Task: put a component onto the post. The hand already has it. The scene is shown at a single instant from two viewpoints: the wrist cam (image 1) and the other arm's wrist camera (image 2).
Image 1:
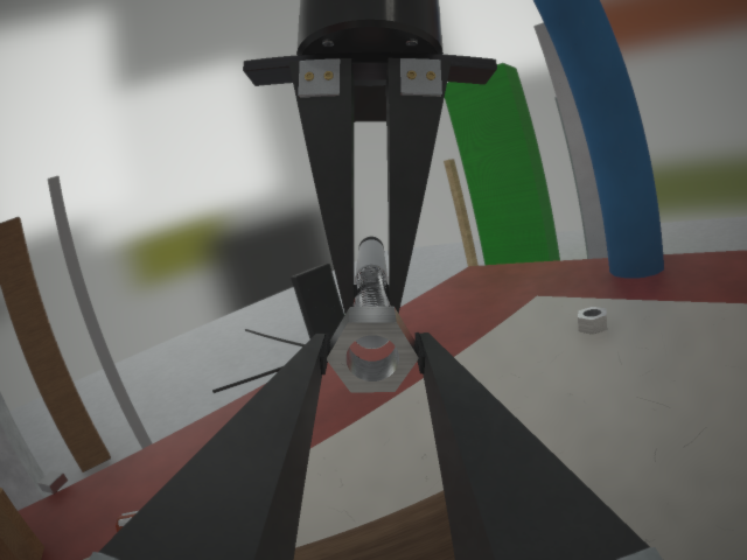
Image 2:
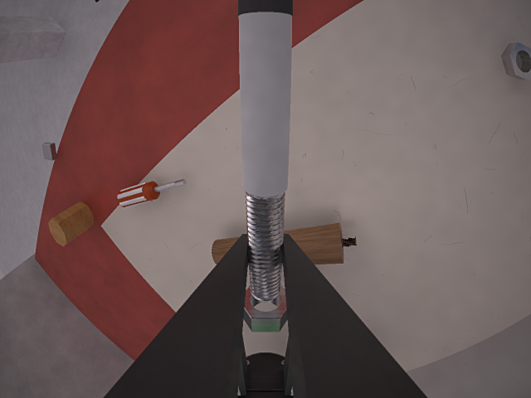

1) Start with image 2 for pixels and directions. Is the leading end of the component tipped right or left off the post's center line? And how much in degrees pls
0 deg

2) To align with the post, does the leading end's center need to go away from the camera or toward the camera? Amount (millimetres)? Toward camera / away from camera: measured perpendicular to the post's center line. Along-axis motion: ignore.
0.0 mm
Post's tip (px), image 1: (371, 331)
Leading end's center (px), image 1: (372, 340)
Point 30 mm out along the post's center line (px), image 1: (372, 374)
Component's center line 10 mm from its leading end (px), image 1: (372, 353)
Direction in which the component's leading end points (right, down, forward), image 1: [-0.01, -0.30, 0.95]
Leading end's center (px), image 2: (265, 299)
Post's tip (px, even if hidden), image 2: (265, 290)
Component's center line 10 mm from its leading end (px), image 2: (265, 310)
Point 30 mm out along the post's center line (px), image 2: (265, 322)
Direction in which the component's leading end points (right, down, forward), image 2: [0.00, -0.87, -0.50]
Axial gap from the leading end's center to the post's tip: 7.3 mm
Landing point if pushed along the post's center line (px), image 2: (265, 290)
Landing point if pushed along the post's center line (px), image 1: (372, 331)
